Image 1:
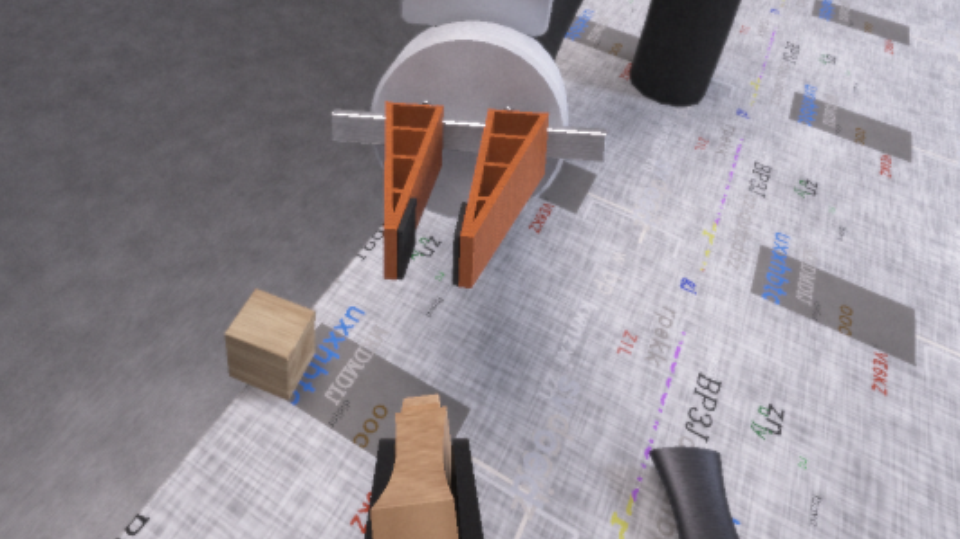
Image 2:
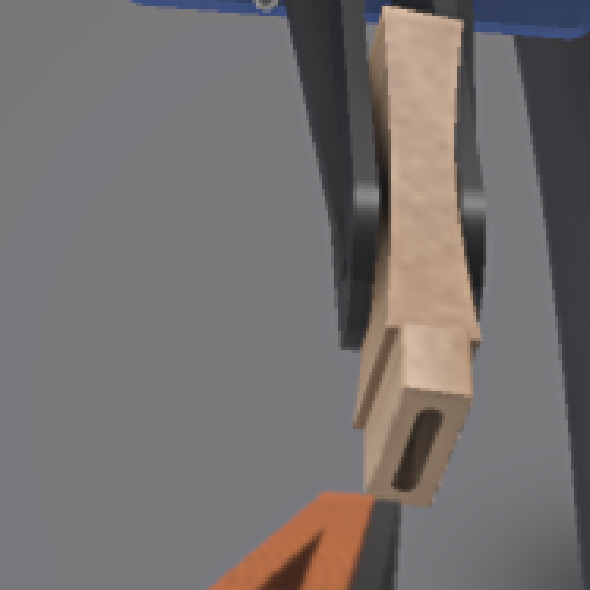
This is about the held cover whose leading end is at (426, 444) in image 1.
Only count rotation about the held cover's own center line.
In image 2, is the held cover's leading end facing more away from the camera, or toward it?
toward
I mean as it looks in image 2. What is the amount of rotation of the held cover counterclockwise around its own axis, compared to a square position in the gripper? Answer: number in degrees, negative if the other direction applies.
-7
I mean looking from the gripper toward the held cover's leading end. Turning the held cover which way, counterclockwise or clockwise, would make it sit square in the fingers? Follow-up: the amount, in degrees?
7° clockwise
